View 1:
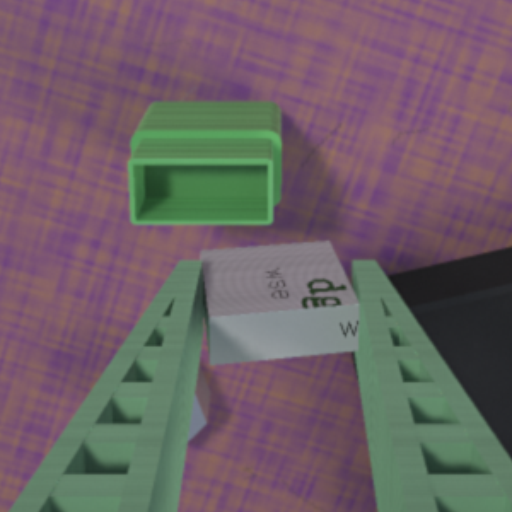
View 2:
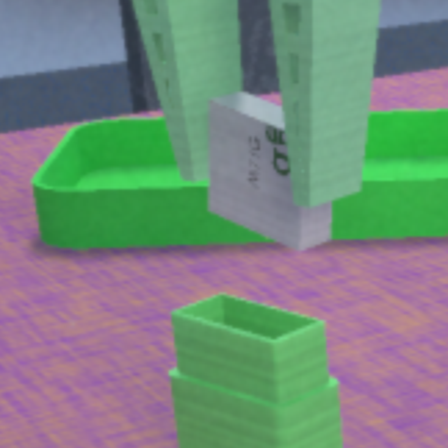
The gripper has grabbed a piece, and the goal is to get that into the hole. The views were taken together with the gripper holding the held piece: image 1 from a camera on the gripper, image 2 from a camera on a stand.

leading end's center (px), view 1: (265, 266)
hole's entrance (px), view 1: (200, 192)
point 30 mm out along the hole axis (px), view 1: (186, 255)
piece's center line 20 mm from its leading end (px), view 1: (281, 321)
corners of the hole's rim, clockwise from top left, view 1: (133, 164), (267, 164), (267, 220), (135, 220)
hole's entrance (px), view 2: (246, 316)
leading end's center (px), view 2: (269, 225)
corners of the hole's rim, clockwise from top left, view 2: (175, 311), (221, 294), (319, 321), (273, 339)
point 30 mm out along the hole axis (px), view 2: (233, 183)
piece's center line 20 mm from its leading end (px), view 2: (271, 132)
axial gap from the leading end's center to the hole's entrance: 24.7 mm
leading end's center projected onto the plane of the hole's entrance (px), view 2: (279, 337)
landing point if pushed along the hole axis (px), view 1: (267, 213)

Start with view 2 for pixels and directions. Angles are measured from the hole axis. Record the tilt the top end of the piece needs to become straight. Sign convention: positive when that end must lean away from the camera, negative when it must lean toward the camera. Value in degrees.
7°

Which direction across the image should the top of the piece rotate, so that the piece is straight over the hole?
Left

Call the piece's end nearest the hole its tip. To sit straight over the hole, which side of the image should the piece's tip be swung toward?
Right

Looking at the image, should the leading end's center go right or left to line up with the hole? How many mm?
left, 6.6 mm

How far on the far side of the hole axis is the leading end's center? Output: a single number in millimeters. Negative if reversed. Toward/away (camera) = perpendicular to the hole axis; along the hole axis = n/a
-14.9

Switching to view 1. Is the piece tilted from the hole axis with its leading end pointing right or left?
left
